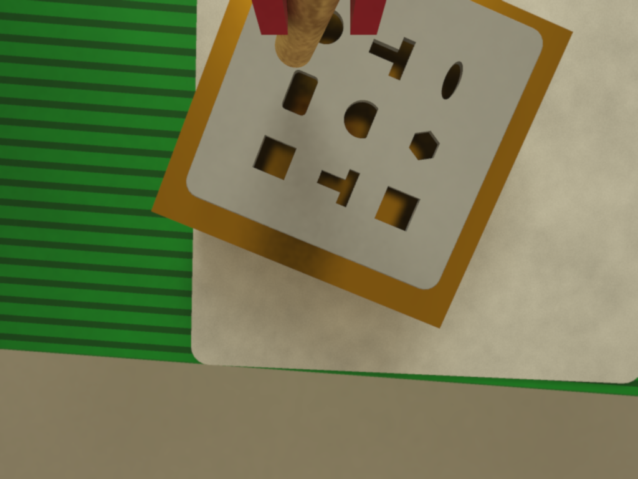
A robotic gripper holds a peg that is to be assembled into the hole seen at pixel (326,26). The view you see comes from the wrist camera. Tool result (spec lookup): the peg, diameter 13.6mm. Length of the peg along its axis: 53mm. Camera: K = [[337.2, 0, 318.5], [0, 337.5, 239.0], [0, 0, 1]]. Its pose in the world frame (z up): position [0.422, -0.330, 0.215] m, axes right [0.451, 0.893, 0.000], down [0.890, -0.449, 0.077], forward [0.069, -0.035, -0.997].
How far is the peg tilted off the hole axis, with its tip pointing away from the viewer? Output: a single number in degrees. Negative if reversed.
1
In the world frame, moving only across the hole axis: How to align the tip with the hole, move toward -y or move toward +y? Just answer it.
+y
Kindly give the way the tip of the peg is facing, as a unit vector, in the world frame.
[-0.12, -0.20, -0.97]
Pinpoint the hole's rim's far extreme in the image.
[325, 7]
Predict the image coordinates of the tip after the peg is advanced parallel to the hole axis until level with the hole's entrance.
[297, 68]
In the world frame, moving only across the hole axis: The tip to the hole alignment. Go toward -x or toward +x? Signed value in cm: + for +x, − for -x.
-0.95
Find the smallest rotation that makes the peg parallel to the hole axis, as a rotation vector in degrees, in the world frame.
[12, -7, 0]
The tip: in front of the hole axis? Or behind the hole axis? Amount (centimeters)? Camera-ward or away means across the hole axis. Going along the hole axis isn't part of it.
In front, 1.60 cm
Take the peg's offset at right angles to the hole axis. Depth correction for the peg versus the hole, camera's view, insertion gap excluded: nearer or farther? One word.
farther
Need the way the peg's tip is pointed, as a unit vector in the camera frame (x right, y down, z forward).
[-0.24, -0.09, 0.97]
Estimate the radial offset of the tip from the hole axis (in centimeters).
2.03 cm
